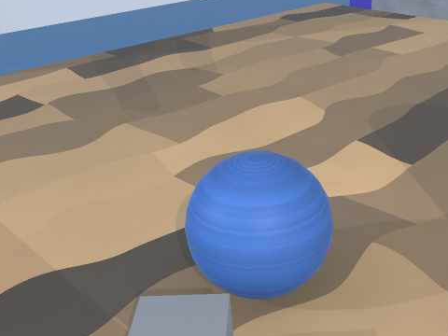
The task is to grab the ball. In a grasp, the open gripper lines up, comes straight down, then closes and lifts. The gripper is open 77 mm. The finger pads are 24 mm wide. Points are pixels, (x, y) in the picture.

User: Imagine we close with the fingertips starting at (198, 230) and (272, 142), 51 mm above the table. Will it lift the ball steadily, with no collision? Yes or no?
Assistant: No
